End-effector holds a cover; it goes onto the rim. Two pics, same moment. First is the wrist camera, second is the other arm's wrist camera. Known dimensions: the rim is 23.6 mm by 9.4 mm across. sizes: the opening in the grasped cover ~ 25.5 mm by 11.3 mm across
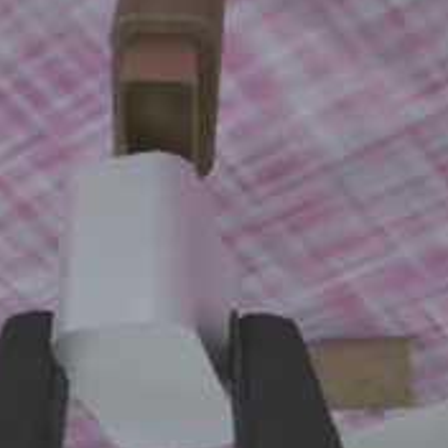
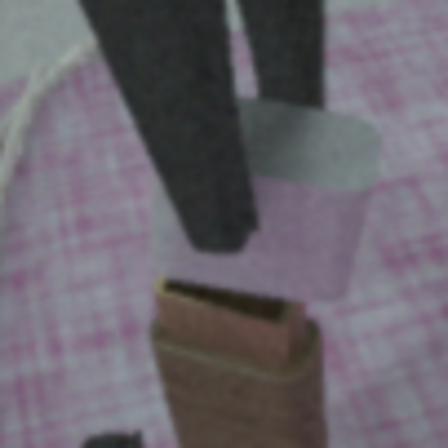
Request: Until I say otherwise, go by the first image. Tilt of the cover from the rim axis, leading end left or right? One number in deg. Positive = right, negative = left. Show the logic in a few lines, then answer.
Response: Leading end at [153, 230]
20 mm back along its center line: [151, 370]
If it were straight, that would be at [137, 351]
The difference has a component of 16.2 px right
At about 8.77 px/mm, that's 16.2 / 8.77 = 1.8 mm
Its back end leans asin(1.8 / 20) = 5° that way, so its leading end points left
So: -5
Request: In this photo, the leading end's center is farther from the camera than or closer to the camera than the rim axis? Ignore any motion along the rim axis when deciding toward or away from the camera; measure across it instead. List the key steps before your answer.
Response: The first image: leading end at [153, 230], rim at [157, 154]
The second image: leading end at [251, 253], rim at [227, 287]
Let g be the gap along the axis, d the offset away from the first image's camera, and s the offset to the right in the first image
s ≈ 0.8 mm
In the first image it looks 9.6 mm out along the axis: 0.64 g + 0.77 d = 9.6
In the second image it looks 4.6 mm out along the axis: 0.67 g - 0.44 d + 0.6 s = 4.6
Solving: g = 9.3 mm, d = 4.8 mm
So: Farther
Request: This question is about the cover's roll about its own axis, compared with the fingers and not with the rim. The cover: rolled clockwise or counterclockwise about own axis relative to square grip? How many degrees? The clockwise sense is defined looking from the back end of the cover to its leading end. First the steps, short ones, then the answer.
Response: Across its leading end, its midline runs from [92, 240] to [215, 220]
Square in the fingers, that would run from [89, 230] to [217, 231]
So it's rolled about 15° counterclockwise
So: 15° counterclockwise
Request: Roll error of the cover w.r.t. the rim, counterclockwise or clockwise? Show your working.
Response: Across its leading end, its midline runs from [92, 240] to [215, 220]
Matched to the rim, that would run from [89, 230] to [217, 230]
So it's rolled about 15° counterclockwise
So: Counterclockwise
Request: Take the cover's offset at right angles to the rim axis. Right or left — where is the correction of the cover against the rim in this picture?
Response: Left
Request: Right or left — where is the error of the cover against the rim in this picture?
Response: Right
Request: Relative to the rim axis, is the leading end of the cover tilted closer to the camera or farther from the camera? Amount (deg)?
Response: 10° closer
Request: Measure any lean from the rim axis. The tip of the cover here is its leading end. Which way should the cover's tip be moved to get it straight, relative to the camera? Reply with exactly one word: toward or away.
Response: away
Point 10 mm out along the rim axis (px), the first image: [150, 205]
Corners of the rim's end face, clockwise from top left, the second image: [174, 250], [306, 284], [285, 327], [149, 290]
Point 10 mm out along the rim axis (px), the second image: [220, 244]
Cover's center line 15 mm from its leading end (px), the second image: [262, 180]
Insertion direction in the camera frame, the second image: [-0.01, 0.64, 0.77]
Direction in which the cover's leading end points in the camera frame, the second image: [-0.20, 0.64, 0.75]
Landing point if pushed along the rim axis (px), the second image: [256, 293]
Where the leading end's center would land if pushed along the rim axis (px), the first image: [159, 182]
